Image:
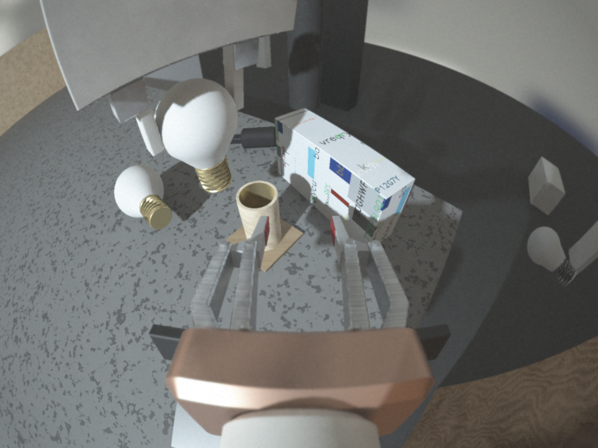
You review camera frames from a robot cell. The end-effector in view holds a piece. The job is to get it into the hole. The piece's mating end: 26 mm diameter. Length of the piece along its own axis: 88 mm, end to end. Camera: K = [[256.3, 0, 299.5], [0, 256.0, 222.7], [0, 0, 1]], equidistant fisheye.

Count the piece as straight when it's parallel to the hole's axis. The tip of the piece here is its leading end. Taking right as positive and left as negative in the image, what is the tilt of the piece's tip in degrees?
2.6°

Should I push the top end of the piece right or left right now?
Right

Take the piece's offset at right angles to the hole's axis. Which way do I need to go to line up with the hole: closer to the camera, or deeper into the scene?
Closer to the camera.

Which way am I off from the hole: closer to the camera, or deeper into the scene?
Deeper into the scene.

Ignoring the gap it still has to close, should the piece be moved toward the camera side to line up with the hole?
Yes

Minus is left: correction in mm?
27.5 mm
